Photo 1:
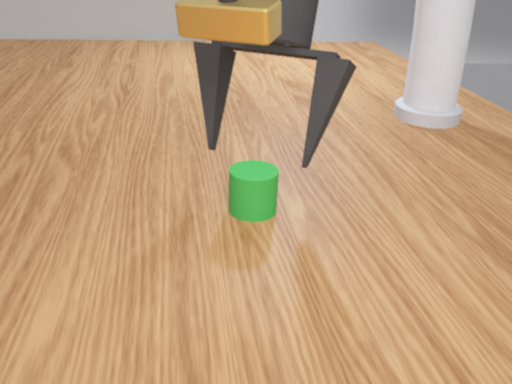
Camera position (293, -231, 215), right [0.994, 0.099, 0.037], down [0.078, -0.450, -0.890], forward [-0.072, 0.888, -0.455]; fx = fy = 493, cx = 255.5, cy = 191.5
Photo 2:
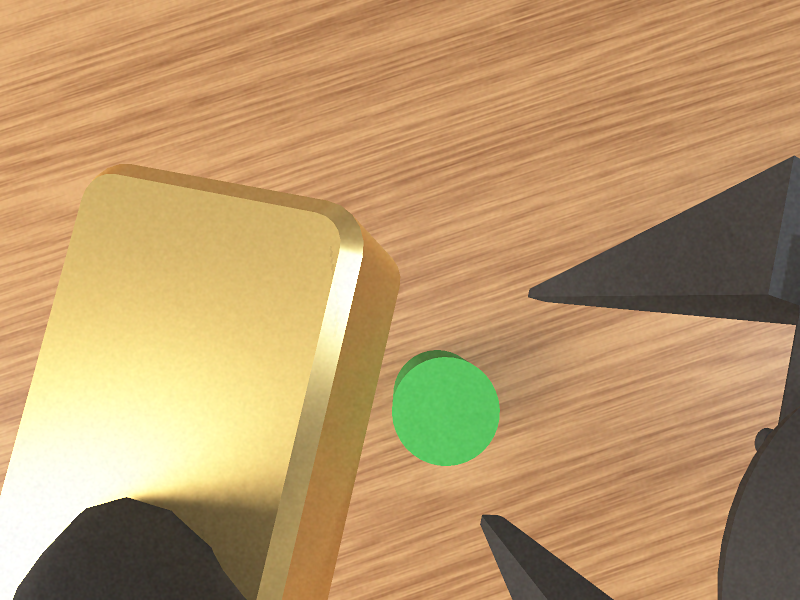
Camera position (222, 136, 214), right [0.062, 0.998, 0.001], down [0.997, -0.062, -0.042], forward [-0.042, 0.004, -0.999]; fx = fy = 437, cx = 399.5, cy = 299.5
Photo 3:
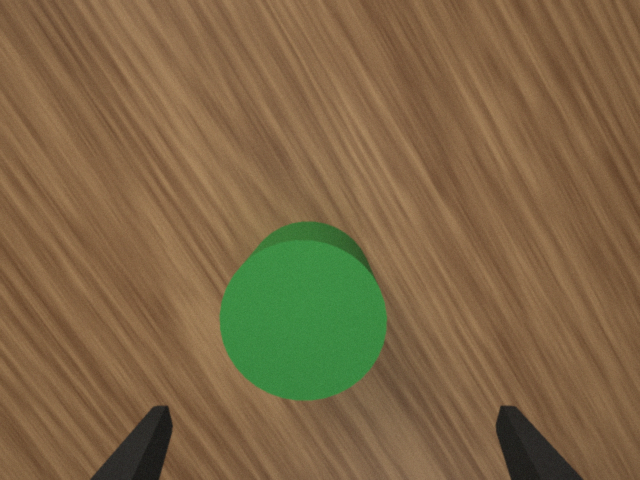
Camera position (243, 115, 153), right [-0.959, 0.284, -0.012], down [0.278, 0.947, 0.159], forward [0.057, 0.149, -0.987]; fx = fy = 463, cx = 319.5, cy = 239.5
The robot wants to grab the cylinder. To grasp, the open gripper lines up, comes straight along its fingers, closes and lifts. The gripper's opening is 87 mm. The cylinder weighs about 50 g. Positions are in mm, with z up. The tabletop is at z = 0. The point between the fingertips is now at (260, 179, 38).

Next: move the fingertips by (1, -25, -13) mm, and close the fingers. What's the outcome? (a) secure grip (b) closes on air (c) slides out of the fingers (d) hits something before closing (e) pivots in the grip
a

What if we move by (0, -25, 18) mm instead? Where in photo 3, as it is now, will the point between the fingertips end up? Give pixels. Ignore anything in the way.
(303, 359)
